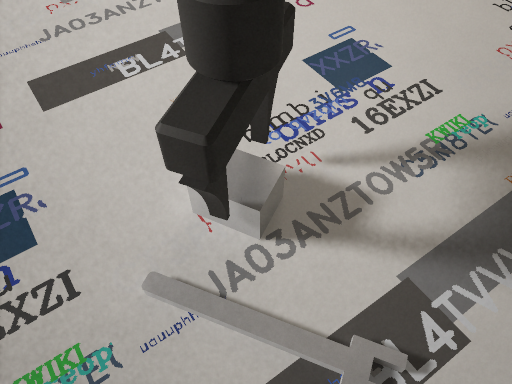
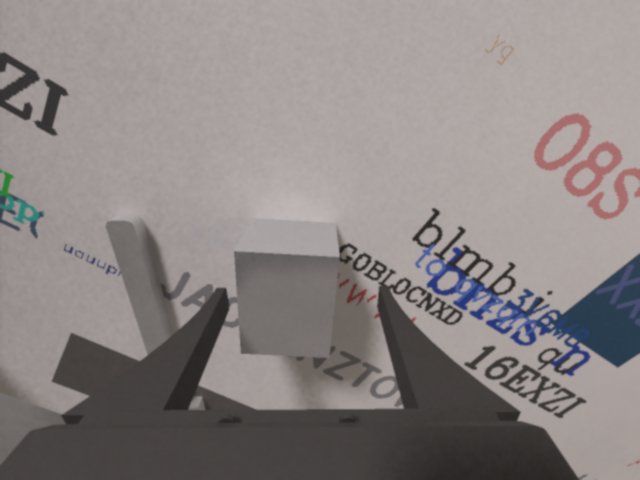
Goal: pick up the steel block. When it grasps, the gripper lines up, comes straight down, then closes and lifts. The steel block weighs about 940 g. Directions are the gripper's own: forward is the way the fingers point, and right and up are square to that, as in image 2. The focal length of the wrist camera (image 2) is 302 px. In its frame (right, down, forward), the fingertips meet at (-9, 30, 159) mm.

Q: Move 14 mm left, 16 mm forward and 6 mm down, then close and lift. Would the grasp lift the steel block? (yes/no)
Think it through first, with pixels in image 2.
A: Open fingertips: (213, 289) and (348, 288)
Their height above the table: 14 mm
Way in: clear.
The fingers overlap it by 27 mm from their tips.
Width at the pads: 48 mm
Once gripped, the pads press on it head-on.
Weight: about 940 g
Center of mass: (289, 286), 6 mm horizontally from the middle of where it's gripped
The pads can hold that.
Answer: yes

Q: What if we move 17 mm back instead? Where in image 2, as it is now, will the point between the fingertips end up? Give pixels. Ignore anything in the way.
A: (301, 318)

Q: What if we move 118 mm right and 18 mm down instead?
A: (517, 321)

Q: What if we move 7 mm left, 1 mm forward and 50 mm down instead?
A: (294, 364)
